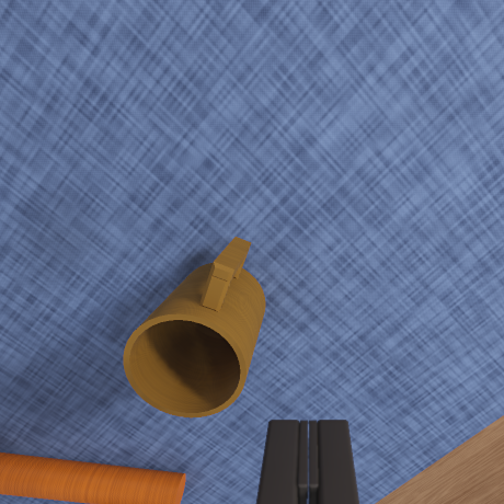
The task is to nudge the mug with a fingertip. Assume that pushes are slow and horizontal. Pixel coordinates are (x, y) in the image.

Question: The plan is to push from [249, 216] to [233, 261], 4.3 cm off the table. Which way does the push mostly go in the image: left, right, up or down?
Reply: down

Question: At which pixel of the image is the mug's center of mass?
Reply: [212, 318]

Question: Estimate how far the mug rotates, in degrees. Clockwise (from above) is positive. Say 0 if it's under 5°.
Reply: 0
